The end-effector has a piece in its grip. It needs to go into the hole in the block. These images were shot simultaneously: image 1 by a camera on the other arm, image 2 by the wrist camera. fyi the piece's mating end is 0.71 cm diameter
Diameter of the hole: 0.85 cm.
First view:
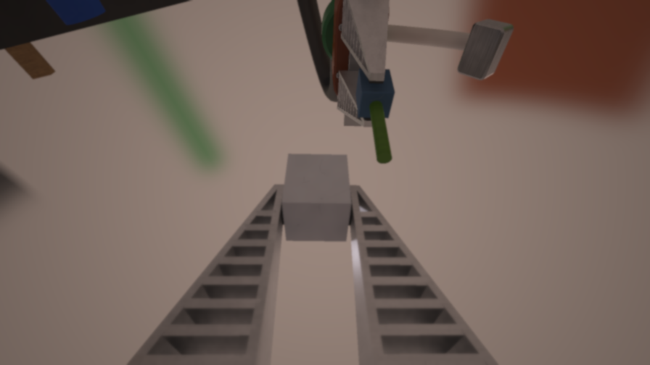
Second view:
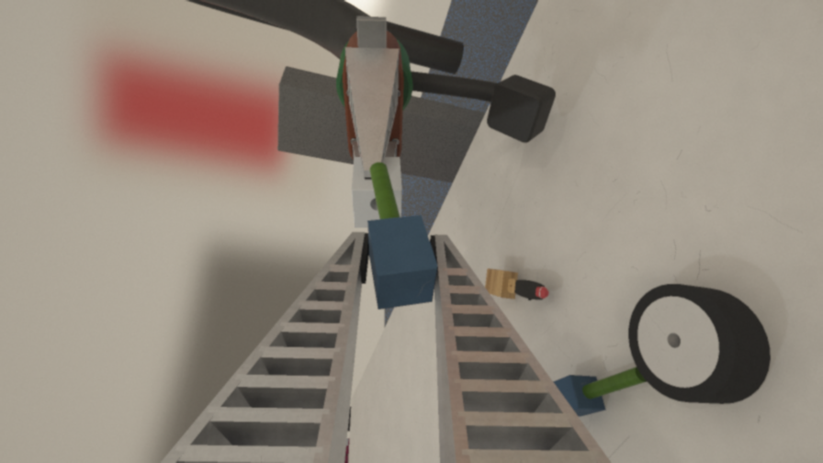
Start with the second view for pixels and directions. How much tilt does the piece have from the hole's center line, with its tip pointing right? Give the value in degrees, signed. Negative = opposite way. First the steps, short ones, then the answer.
Tip at [378, 169]
50 mm back along its center line: [400, 262]
If it were straight, that would be at [378, 264]
The difference has a component of 22.0 px right
At about 3.23 px/mm, that's 22.0 / 3.23 = 6.8 mm
Its rear end leans asin(6.8 / 50) = 8° that way, so its tip points left
Final answer: -8
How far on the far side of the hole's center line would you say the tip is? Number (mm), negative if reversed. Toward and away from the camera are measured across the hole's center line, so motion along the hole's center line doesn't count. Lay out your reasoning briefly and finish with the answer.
The second view: tip at [378, 169], hole at [379, 204]
The first view: tip at [384, 158], hole at [325, 172]
Let g be the gap along the axis, d the offset away from the second view's camera, and s the offset to the right in the second view
s ≈ -0.3 mm
In the second view it looks -14.0 mm out along the axis: 0.65 g + 0.76 d = -14.0
In the first view it looks 27.1 mm across the axis (right is positive): -1.0 d + 0.02 s = 27.1
Solving: g = 10.2 mm, d = -27.1 mm
Final answer: -27.1
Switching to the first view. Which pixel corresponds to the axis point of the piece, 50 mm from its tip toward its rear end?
[373, 92]
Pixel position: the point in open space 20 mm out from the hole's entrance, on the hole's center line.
[325, 144]
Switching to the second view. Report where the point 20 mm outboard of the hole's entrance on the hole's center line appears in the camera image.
[379, 234]
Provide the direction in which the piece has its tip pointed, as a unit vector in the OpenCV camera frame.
[-0.20, -0.69, 0.69]
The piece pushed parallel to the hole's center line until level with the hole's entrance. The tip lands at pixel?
[378, 155]
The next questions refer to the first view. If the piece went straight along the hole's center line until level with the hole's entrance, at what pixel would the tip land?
[387, 173]
